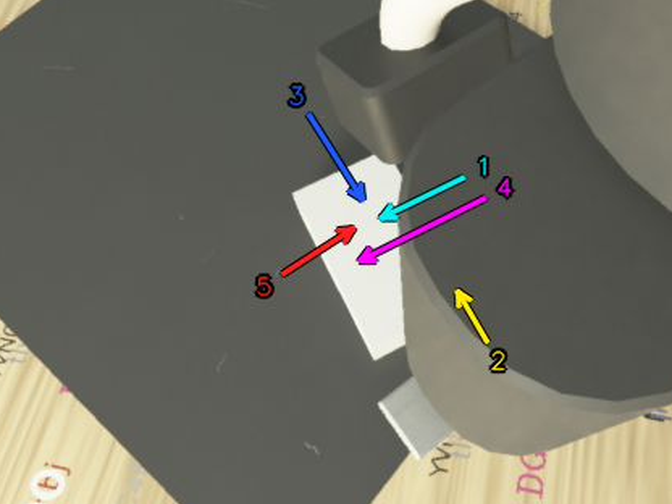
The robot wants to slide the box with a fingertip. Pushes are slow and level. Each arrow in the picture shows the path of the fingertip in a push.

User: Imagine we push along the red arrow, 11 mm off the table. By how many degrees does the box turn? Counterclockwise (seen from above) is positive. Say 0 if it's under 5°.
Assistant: -24
